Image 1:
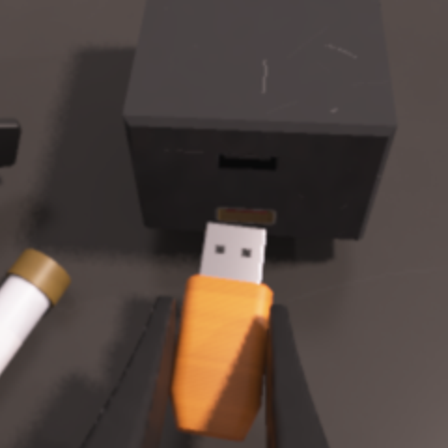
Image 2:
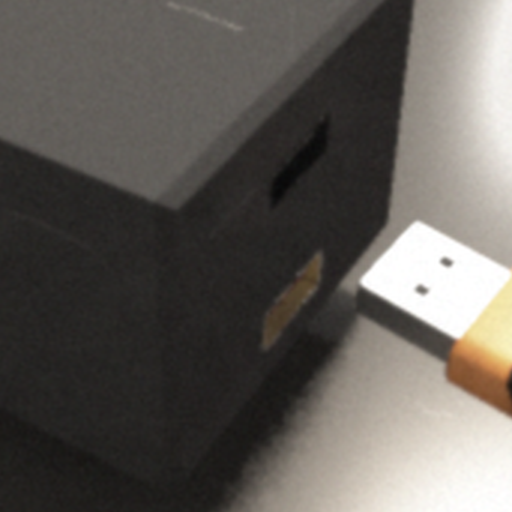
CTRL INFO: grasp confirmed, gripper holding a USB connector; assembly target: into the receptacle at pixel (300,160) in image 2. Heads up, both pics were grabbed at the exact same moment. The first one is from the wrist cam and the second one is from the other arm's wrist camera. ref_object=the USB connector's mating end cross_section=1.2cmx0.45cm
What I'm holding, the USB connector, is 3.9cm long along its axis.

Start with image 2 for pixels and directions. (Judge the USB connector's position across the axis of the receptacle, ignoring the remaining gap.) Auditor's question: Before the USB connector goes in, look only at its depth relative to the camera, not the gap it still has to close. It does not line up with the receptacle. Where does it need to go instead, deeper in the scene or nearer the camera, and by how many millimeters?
Nearer the camera, 4.4 mm

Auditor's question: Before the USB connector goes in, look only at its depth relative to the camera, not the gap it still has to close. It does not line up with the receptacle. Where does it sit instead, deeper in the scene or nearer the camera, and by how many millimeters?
Deeper in the scene, 4.4 mm

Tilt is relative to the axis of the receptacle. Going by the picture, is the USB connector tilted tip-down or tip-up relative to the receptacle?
tip-up

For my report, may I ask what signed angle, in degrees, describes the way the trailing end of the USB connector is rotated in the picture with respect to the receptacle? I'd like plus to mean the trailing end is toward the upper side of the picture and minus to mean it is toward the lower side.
-7°

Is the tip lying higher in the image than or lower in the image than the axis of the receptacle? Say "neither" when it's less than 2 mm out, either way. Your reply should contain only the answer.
lower

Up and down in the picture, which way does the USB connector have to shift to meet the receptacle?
Up
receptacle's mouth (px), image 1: [247, 162]
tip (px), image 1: [236, 230]
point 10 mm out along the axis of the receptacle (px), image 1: [245, 202]
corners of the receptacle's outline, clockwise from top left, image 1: [218, 154], [277, 156], [276, 170], [218, 167]
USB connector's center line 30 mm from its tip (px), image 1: [217, 379]
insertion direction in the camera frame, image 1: [0.10, -0.77, 0.63]
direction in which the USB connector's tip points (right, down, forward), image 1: [0.16, -0.83, 0.54]
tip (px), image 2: [383, 265]
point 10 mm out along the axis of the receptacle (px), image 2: [384, 192]
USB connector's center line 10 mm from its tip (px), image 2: [465, 310]
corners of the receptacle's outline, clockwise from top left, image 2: [328, 113], [326, 147], [271, 208], [272, 173]
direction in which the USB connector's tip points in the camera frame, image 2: [-0.80, -0.47, 0.36]
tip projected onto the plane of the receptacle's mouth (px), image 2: [289, 227]
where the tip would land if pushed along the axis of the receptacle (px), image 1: [239, 184]
